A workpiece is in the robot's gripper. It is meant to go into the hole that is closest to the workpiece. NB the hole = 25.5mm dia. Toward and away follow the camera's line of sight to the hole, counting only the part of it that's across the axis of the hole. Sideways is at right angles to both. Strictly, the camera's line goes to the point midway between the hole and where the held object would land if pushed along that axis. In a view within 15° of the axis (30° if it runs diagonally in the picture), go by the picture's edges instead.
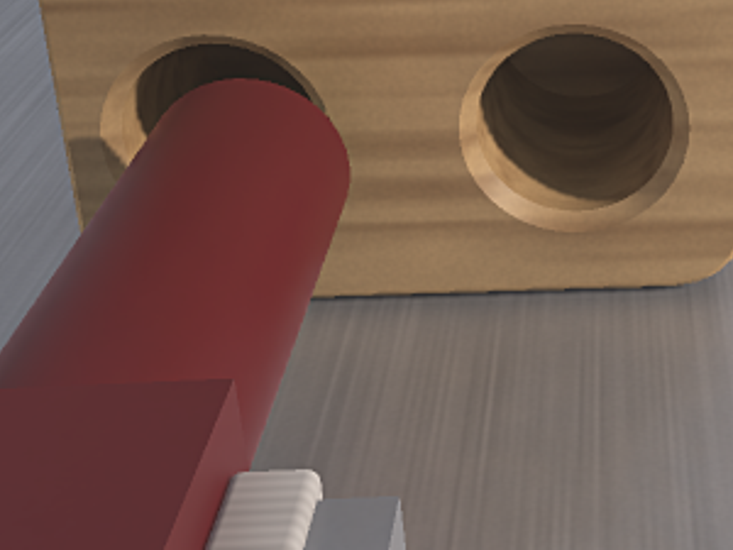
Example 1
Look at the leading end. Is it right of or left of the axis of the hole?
Right

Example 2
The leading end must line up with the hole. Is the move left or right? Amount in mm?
5 mm left

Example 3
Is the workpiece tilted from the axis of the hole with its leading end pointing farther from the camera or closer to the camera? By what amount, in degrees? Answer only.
0.0 degrees

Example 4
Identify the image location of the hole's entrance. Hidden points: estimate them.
[218, 141]

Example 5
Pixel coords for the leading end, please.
[249, 169]

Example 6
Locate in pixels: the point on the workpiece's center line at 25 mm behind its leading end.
[191, 283]

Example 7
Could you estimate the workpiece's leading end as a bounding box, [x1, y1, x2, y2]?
[148, 79, 350, 256]

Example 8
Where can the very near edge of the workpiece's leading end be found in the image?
[293, 90]

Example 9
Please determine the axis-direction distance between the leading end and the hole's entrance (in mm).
7
